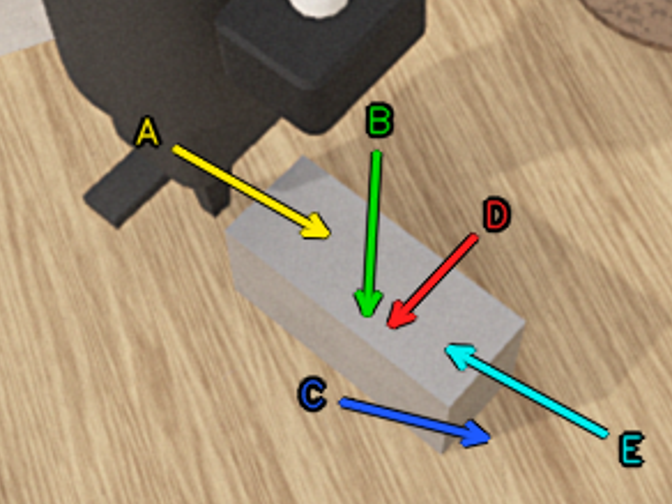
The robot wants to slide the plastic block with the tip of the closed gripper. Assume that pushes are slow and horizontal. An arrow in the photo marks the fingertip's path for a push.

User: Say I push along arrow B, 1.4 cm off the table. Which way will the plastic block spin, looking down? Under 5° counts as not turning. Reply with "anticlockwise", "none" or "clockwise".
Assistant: anticlockwise
